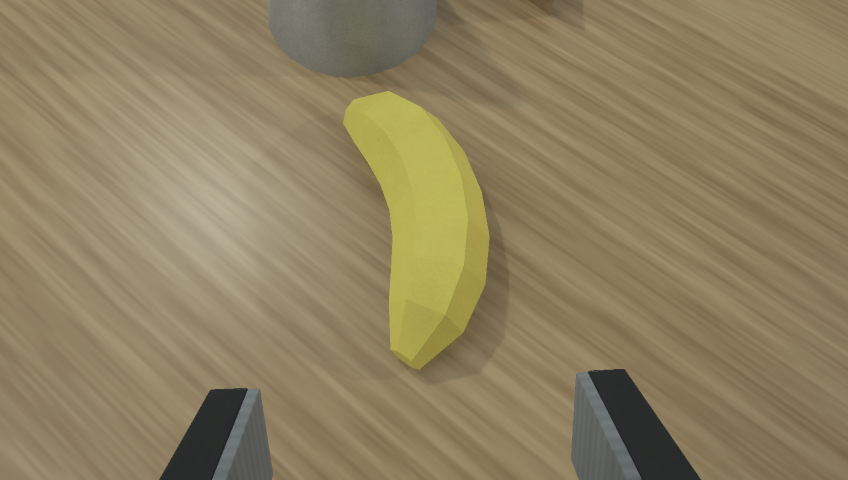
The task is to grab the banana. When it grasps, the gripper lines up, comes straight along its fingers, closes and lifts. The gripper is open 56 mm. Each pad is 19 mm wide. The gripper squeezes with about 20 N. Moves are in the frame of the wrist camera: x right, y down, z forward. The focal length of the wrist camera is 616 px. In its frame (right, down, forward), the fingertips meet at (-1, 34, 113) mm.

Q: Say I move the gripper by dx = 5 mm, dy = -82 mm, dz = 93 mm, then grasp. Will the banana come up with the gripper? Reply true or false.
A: false

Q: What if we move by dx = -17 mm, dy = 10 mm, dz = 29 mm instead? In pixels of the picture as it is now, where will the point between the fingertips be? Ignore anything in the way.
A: (346, 431)

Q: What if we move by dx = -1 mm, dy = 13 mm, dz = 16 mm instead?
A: (417, 463)

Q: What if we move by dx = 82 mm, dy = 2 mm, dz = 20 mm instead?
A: (802, 403)

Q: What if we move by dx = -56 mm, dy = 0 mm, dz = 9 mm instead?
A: (135, 410)
